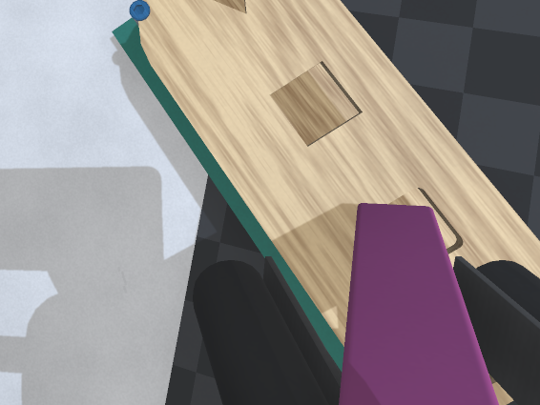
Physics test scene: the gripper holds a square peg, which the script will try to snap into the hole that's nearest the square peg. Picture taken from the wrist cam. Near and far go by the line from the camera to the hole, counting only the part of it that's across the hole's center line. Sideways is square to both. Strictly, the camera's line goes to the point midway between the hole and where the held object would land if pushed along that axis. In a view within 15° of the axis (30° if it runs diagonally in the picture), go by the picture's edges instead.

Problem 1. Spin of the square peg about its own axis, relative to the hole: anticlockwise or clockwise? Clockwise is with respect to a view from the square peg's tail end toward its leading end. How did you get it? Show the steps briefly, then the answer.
Across its leading end, its midline runs from x=361, y=234 to x=433, y=239
Matched to the hole, that would run from x=367, y=250 to x=426, y=222
So it's rolled about 32° clockwise
Final answer: clockwise
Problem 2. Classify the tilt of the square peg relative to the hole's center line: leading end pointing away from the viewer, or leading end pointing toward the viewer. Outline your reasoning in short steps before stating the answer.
Leading end at x=396, y=236
50 mm back along its center line: x=411, y=373
If it were straight, that would be at x=535, y=310
The difference has a component of 72.9 px toward the viewer
At about 10.31 px/mm, that's 72.9 / 10.31 = 7.1 mm
Its tail end leans asin(7.1 / 50) = 8° that way, so its leading end points away from the viewer
Final answer: away
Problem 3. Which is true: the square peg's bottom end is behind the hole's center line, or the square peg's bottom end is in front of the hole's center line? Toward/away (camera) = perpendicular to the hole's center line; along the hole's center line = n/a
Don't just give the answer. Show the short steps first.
Leading end at x=396, y=236, hole at x=412, y=231
Gap along the axis ≈ 7.9 mm
Pushed straight in, it lands at x=385, y=230
Its miss has a component of 25.6 px toward the viewer
Scale that way ≈ 5.32 px/mm
Offset = 25.6 / 5.32 = 4.8 mm
Final answer: in front
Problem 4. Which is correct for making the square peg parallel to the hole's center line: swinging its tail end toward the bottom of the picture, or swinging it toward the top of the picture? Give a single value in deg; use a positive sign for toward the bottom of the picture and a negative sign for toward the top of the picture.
-16
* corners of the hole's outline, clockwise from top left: x=362, y=219, x=419, y=184, x=466, y=243, x=405, y=278
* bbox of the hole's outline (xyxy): [362, 184, 466, 278]
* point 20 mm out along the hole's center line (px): x=451, y=249
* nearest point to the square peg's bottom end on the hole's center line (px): x=426, y=237
